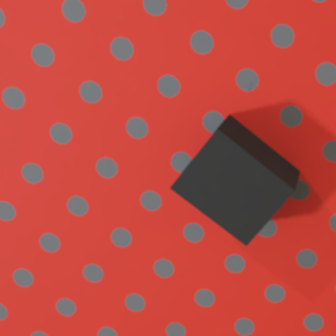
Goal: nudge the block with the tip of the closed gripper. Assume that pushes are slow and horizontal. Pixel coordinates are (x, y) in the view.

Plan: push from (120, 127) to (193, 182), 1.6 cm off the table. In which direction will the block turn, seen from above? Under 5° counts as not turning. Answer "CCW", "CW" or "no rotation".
CCW
